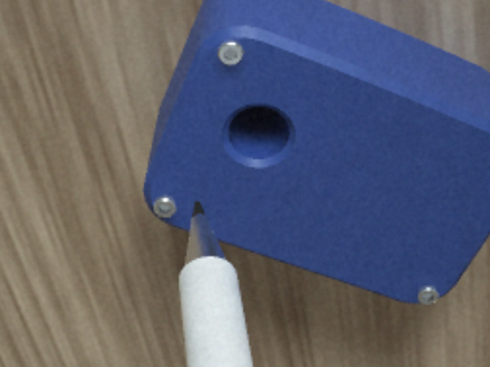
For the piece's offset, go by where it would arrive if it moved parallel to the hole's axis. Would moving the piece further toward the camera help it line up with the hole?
Yes

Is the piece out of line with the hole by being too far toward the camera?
No

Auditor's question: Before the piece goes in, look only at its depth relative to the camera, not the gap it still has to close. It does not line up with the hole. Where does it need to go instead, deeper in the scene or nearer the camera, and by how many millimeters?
Nearer the camera, 10.9 mm

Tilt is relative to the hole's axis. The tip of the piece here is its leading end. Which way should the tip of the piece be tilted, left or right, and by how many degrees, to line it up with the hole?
Right, 8 degrees

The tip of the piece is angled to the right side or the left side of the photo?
It is angled to the left side.

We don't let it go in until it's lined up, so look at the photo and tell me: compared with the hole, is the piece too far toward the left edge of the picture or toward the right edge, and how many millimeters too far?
Toward the left edge, 10.7 mm

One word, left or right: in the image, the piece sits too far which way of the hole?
left
